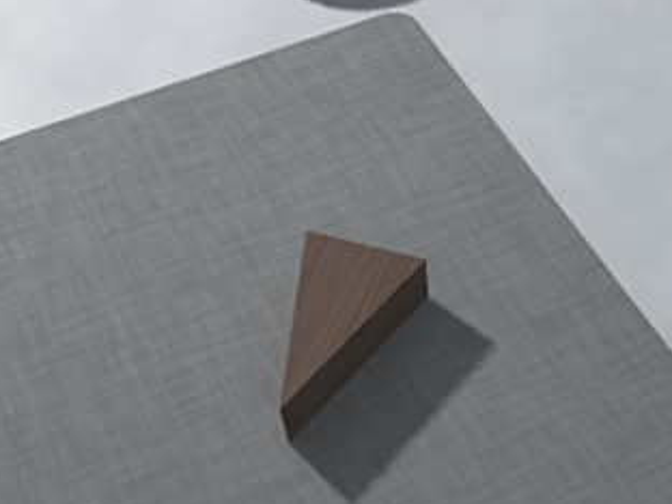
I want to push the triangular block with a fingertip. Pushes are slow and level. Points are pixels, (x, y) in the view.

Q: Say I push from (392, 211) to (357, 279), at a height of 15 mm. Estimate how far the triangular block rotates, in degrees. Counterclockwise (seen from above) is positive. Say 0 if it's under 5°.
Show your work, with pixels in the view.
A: In the view, it goes mostly down.
The center of mass is at (341, 314).
The push's line passes through the center of mass.
Pushing down, through the center of mass, slides it with almost no turn.
Answer: 0
